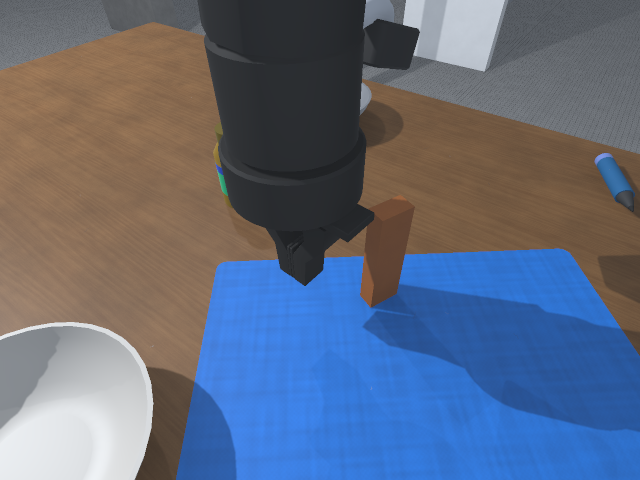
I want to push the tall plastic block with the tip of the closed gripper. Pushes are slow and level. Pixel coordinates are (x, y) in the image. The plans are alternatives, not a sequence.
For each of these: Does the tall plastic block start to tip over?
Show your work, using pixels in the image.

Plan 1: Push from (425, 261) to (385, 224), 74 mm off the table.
Center of mass: (384, 256)
The push is 74 mm up, and the edge of the base is 7 mm past the center of mass.
Tipping takes table friction over about 0.1, and most tables have more.
Answer: Yes

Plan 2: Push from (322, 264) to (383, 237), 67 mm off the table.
Center of mass: (384, 256)
The push is 67 mm up, and the edge of the base is 13 mm past the center of mass.
Tipping takes table friction over about 0.2, and most tables have more.
Answer: Yes
